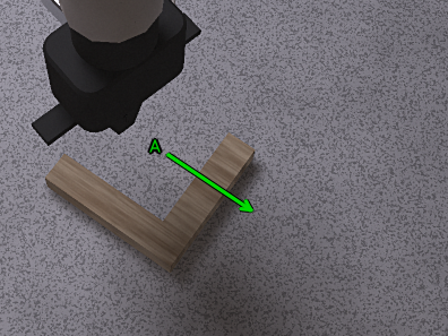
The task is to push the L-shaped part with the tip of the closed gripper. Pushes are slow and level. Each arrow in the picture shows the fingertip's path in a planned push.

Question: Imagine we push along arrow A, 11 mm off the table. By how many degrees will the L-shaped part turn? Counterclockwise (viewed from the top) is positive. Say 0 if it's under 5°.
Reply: -33

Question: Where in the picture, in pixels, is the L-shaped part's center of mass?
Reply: (156, 202)

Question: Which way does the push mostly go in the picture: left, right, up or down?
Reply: right

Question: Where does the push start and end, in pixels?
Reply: From (168, 154) to (250, 209)
